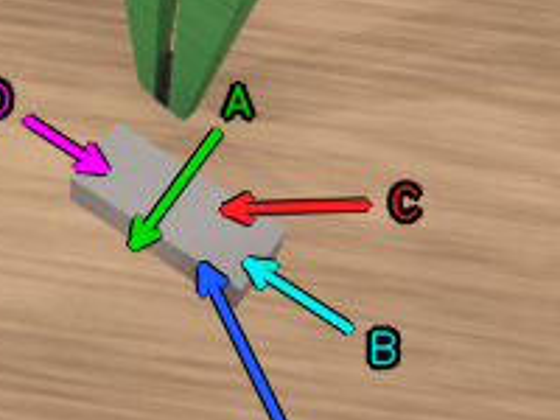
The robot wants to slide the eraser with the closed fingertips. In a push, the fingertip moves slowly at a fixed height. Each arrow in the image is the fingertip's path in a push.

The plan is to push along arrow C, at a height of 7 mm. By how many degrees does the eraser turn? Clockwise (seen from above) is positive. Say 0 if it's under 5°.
8
